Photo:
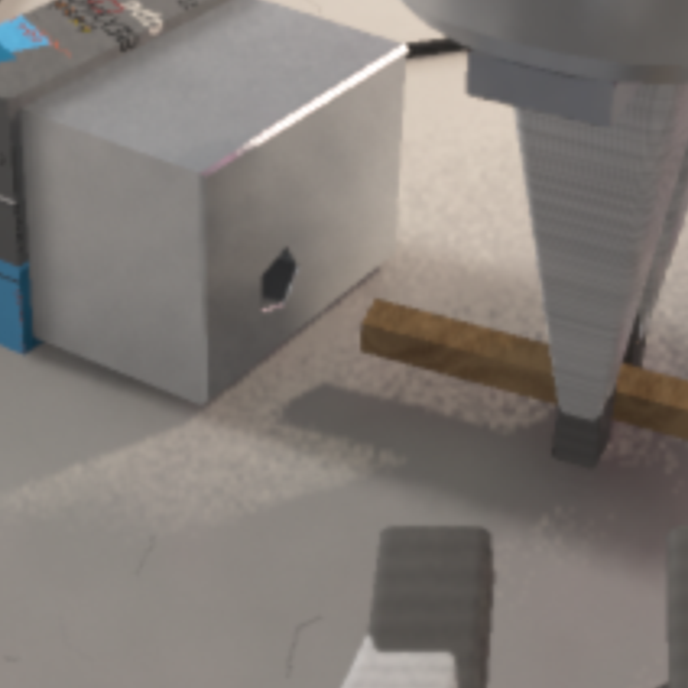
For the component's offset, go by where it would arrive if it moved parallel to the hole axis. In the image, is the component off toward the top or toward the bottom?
Bottom
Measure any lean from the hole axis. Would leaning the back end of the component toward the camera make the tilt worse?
No
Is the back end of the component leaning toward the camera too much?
No
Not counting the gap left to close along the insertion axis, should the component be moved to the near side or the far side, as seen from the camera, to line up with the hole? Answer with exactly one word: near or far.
near
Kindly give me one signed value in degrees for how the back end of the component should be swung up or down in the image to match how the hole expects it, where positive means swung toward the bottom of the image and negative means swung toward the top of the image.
+5°
